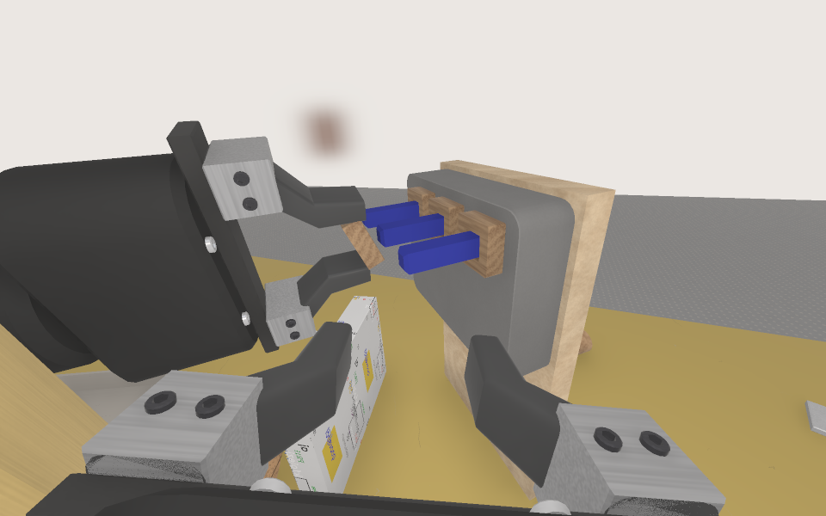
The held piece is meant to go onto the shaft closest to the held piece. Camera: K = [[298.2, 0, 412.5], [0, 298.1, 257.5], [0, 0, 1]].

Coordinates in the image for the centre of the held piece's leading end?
[368, 234]
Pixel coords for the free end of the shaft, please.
[378, 236]
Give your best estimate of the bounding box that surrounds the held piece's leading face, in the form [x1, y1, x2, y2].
[352, 210, 385, 260]
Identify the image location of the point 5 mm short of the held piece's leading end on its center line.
[358, 240]
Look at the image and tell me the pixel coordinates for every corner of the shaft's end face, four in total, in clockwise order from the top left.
[376, 228], [379, 232], [381, 244], [377, 240]
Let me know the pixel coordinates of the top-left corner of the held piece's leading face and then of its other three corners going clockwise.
[352, 210], [359, 218], [385, 260], [375, 248]
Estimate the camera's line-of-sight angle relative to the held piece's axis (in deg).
88
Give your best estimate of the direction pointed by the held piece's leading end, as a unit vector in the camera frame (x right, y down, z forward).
[0.84, -0.54, 0.12]
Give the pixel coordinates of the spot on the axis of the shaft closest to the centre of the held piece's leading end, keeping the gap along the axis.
[368, 238]
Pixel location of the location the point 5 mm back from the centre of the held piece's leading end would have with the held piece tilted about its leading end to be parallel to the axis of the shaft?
[356, 236]
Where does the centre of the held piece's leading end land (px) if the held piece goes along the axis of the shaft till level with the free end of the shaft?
[378, 232]
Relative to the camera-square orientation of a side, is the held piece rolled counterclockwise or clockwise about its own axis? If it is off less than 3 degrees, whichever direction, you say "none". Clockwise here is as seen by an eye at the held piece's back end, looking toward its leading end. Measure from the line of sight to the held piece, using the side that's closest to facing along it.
Clockwise
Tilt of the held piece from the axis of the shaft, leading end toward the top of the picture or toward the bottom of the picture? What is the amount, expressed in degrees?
20 degrees up
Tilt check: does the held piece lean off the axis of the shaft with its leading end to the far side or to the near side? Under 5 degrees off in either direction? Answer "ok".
Near side
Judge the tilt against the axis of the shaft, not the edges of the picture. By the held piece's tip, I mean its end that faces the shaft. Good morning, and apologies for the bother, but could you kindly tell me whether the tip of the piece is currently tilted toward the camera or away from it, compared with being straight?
Toward
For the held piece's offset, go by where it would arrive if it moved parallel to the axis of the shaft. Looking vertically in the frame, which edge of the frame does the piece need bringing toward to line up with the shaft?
The bottom edge
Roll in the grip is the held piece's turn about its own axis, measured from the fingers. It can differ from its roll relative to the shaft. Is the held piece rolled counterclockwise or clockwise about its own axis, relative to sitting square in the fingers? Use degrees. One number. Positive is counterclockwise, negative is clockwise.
22
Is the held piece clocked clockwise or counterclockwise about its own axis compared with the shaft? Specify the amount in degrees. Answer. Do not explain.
7 degrees counterclockwise
